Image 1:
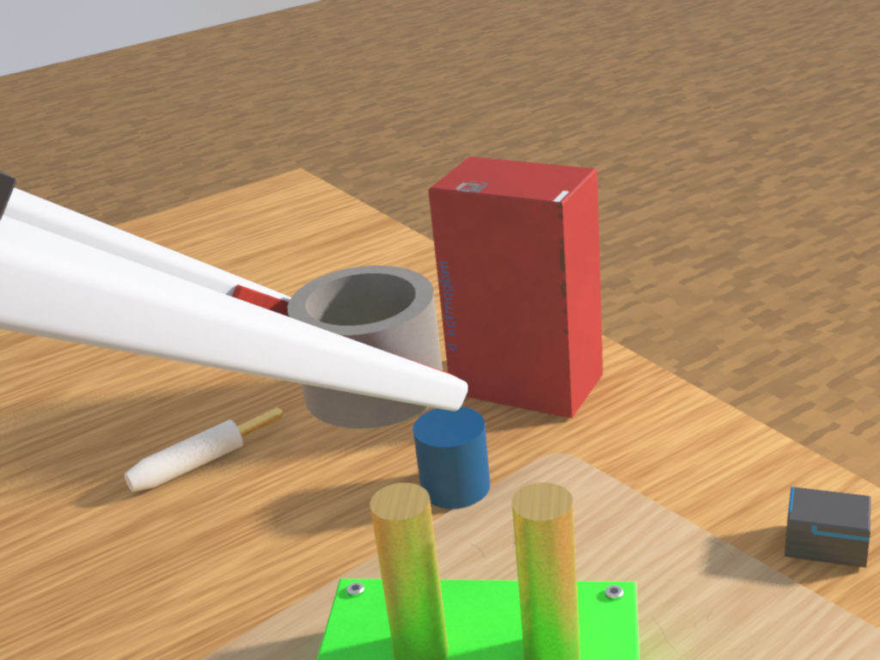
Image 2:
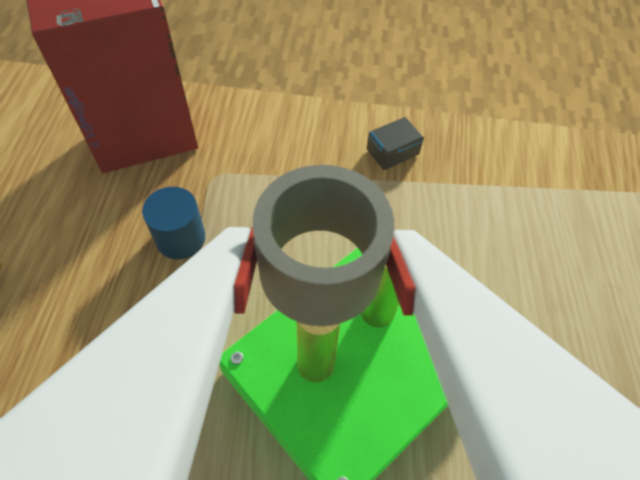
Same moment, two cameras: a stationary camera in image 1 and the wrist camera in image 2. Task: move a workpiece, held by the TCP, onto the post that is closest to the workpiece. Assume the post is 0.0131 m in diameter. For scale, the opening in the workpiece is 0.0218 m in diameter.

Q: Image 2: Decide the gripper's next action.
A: It's lined up and straight, so push it straight on.

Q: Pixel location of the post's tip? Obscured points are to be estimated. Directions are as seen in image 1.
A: (399,501)

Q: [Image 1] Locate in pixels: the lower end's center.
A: (374,389)

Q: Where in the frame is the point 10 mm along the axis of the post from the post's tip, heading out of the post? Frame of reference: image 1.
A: (394,464)

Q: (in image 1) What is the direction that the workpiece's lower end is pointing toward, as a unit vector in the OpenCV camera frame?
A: [0.09, 0.87, 0.49]

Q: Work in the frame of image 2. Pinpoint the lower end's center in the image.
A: (320,269)

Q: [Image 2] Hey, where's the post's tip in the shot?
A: (319,312)

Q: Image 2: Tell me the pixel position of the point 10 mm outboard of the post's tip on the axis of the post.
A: (319,297)

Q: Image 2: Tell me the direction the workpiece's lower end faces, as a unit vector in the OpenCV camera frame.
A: [-0.03, 0.52, 0.85]

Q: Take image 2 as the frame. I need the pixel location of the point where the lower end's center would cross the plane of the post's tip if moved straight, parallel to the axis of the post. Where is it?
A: (317,319)

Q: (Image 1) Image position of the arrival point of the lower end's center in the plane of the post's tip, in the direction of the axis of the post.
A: (391,505)

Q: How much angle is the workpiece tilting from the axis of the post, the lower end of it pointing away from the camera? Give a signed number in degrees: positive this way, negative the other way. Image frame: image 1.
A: +0.2
